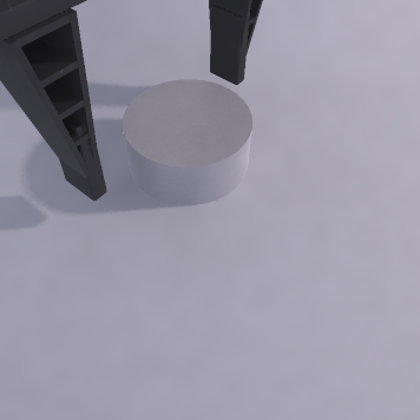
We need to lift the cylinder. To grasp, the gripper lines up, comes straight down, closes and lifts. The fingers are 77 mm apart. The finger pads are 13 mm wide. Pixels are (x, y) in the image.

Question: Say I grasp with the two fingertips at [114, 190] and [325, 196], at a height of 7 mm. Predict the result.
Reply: A finger catches its edge, and pushes it aside.
